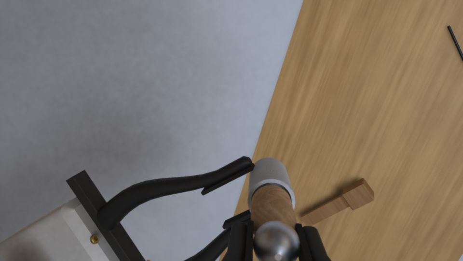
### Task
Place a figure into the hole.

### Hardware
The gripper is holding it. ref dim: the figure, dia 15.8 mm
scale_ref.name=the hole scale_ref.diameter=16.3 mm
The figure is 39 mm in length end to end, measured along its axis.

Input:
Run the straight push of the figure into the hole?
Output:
Yes. It's lined up and straight, so push it straight in.
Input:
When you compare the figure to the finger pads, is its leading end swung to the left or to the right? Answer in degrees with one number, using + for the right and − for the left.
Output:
-1
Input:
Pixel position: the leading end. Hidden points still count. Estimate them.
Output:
(271, 203)
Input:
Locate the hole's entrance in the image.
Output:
(271, 201)
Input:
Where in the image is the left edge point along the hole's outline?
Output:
(251, 203)
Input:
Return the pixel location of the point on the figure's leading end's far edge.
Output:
(273, 221)
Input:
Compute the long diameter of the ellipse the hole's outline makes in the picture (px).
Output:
40
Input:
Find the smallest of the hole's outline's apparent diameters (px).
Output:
38
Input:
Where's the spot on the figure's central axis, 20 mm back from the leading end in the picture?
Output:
(274, 226)
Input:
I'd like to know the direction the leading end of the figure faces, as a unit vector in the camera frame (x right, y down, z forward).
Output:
[0.07, -0.17, 0.98]
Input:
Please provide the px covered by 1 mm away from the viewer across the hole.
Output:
2.4
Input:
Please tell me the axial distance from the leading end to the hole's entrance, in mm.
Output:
2
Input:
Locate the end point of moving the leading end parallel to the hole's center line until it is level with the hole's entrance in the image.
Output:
(270, 201)
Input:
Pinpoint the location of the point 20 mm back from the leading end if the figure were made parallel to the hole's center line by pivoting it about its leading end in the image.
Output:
(273, 226)
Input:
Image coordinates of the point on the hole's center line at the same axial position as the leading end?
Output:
(271, 203)
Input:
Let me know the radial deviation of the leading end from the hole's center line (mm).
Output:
0
